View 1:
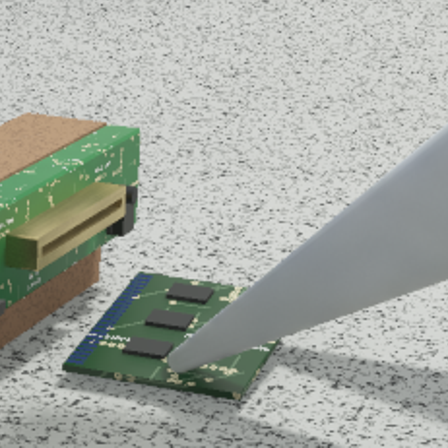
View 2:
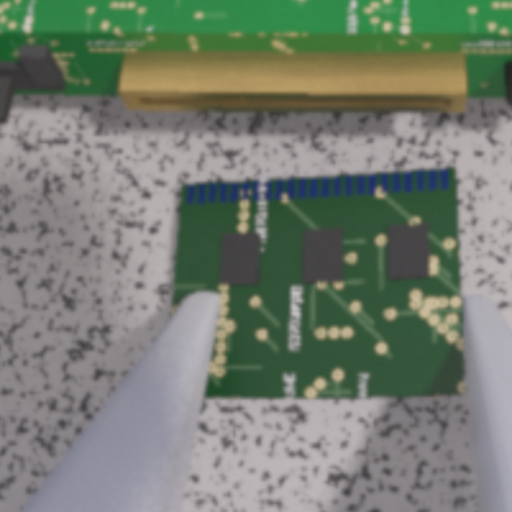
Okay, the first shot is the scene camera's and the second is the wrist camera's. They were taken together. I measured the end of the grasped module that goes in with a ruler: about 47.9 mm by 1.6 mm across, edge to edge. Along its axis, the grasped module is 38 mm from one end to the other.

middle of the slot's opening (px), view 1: x=83, y=226
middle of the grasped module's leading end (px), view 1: x=101, y=319
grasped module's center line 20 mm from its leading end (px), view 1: x=191, y=333
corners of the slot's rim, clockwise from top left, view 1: x=41, y=247, x=122, y=197, x=121, y=207, x=41, y=258
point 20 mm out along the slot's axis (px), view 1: x=173, y=239
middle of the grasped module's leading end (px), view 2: x=315, y=177
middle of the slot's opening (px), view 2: x=291, y=102
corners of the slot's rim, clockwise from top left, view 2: x=135, y=97, x=451, y=99, x=450, y=106, x=138, y=104
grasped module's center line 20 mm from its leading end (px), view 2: x=312, y=291
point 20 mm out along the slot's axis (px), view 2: x=285, y=227
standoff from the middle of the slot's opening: 4.1 mm
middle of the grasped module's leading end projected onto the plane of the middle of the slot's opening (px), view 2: x=316, y=155
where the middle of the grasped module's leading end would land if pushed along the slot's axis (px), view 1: x=83, y=316
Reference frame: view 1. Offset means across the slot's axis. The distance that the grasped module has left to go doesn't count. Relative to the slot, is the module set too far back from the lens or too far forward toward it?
Too far back from the lens, 8.0 mm.
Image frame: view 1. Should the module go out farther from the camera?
No
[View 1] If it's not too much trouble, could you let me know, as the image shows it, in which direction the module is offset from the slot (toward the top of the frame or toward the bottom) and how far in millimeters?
Toward the bottom of the frame, 18.6 mm
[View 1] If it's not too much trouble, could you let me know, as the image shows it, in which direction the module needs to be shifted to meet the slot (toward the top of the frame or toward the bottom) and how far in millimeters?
Toward the top of the frame, 18.6 mm
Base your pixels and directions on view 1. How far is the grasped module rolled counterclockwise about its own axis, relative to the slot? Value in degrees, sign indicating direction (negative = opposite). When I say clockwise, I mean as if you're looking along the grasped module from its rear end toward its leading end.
10
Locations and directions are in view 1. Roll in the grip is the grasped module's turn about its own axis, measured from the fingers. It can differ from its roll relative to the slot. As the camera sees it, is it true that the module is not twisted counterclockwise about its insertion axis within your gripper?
No
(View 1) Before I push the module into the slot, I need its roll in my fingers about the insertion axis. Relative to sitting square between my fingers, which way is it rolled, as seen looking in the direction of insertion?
Counterclockwise
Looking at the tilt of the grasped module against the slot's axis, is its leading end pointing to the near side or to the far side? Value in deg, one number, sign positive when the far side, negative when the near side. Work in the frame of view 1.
0
